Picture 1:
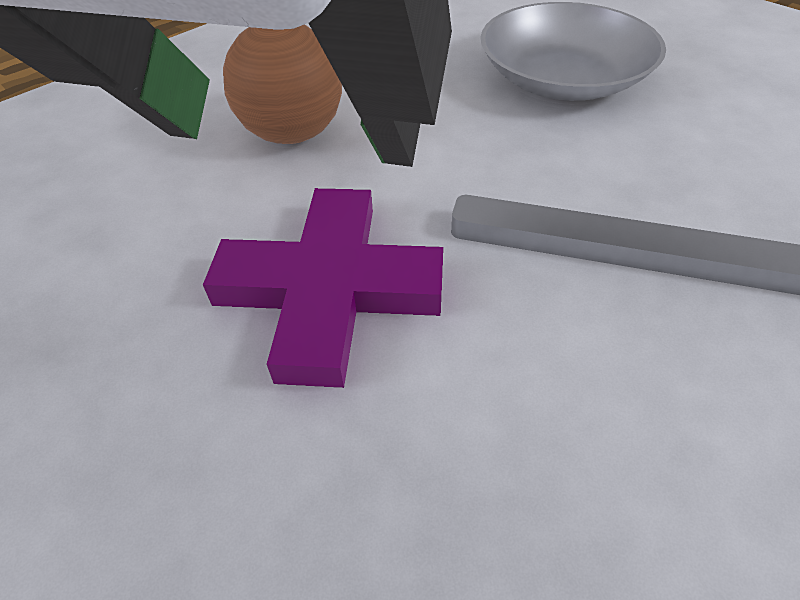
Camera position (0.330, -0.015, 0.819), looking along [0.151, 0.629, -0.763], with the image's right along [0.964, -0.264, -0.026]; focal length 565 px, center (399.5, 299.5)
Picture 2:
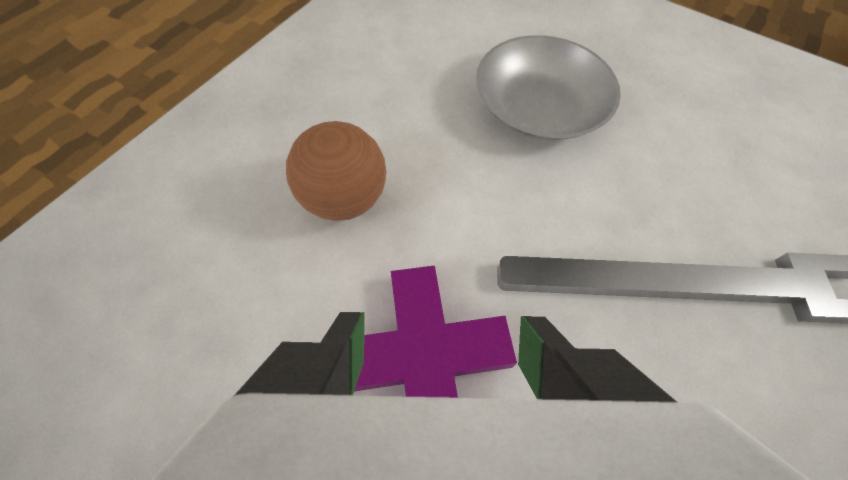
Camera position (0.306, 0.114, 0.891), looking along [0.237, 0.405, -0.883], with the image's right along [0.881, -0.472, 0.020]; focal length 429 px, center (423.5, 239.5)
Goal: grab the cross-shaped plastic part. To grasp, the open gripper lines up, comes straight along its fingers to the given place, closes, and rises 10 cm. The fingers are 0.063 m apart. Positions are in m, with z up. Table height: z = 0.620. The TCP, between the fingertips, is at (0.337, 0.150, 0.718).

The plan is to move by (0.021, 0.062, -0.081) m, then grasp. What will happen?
It's held firmly, and lifts cleanly.

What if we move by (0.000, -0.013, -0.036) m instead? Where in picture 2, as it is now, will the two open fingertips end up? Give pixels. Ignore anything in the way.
(384, 382) and (518, 385)

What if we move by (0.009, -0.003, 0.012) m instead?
(386, 324) and (550, 328)

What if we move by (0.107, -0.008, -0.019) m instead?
(571, 261) and (698, 264)

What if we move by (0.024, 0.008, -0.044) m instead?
(408, 324) and (529, 327)
